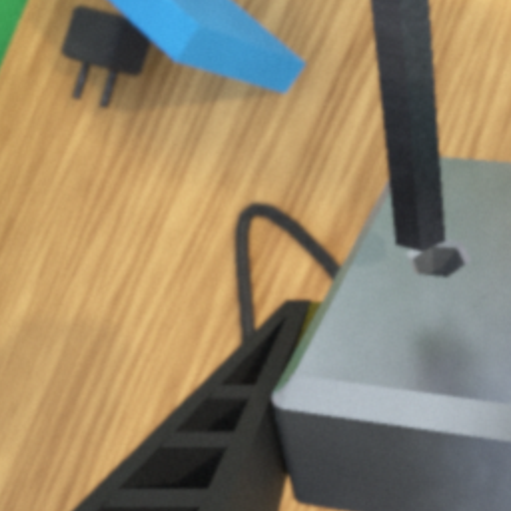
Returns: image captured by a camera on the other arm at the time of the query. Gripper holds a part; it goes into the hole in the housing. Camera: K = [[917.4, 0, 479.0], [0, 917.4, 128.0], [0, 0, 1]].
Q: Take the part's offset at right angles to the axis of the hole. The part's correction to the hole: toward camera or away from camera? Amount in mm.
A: Away from camera, 6 mm.
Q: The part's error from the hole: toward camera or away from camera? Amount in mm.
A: Toward camera, 6 mm.
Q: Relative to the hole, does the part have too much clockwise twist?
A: Yes.
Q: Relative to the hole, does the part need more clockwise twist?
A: No.
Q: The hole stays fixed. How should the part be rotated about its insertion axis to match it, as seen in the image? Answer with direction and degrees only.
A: counterclockwise 13.5 degrees
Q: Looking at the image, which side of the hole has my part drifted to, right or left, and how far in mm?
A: Left, 2 mm
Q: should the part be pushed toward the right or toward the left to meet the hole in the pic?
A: toward the right
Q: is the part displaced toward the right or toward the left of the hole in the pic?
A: toward the left
